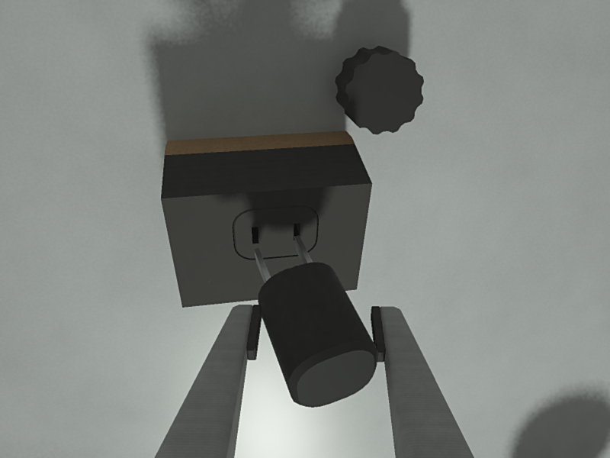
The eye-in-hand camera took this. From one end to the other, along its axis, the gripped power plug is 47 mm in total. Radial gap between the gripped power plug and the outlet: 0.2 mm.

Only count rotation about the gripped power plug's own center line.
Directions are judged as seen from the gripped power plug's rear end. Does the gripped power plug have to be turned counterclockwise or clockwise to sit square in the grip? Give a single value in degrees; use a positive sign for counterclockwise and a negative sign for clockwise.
-4
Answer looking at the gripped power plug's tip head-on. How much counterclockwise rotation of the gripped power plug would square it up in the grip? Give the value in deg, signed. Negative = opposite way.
4
